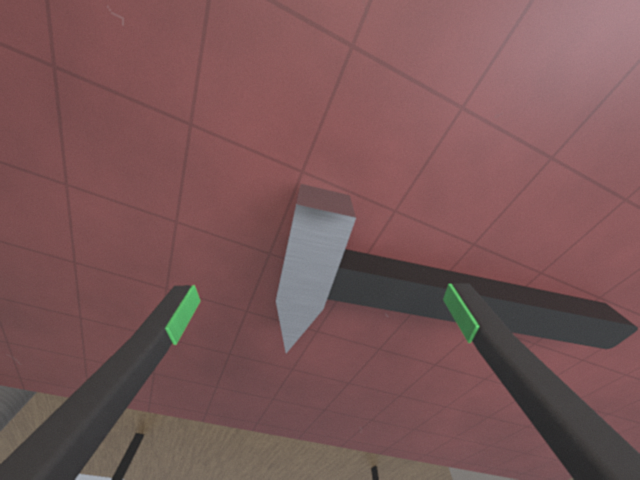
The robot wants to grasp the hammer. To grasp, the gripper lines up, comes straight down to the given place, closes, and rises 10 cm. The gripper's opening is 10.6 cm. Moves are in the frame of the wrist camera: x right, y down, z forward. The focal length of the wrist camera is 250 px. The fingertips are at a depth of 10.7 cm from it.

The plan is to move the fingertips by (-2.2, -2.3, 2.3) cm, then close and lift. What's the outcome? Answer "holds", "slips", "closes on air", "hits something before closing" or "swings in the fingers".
holds

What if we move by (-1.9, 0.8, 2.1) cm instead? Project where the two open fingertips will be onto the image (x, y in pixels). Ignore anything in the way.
(180, 300) and (387, 299)

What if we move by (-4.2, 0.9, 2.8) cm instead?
(145, 299) and (341, 298)

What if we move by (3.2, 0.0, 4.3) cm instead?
(285, 278) and (462, 276)

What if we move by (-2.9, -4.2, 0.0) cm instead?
(130, 196) and (378, 194)
